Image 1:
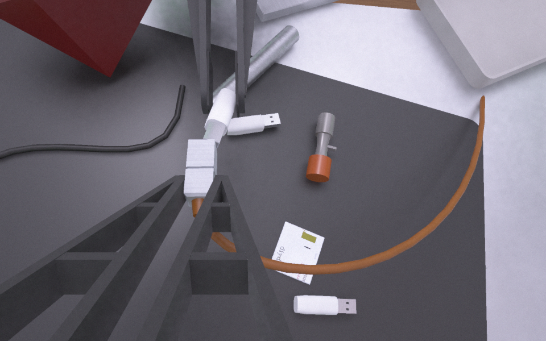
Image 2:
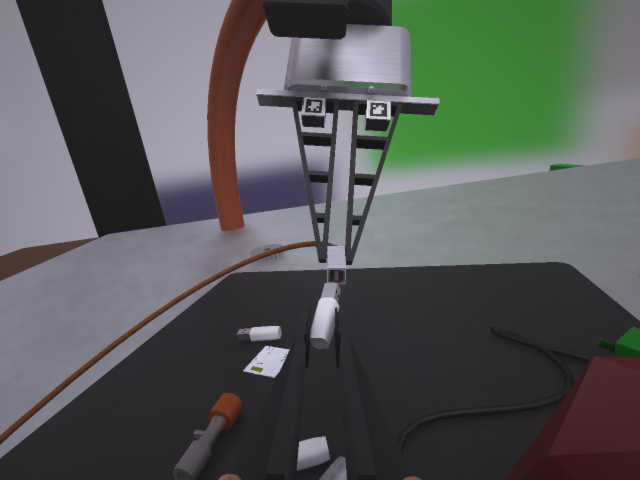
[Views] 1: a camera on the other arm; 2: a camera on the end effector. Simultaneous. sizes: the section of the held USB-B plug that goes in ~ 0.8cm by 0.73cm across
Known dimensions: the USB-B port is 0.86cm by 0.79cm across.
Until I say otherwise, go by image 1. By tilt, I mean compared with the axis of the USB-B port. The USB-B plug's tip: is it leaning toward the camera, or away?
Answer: toward
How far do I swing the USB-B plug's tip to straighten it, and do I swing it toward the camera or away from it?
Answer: 10°, away from the camera
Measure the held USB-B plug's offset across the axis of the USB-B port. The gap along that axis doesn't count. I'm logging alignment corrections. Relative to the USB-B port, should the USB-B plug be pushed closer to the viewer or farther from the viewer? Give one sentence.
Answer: It should be pushed closer to the viewer.
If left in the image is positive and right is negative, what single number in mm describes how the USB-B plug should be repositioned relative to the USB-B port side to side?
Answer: +2.4 mm
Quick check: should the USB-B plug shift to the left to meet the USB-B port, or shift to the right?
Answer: It should shift to the left.
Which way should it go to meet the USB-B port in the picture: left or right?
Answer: Left
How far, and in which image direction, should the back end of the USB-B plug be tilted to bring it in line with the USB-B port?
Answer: 13° to the left
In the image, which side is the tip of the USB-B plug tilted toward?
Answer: Left
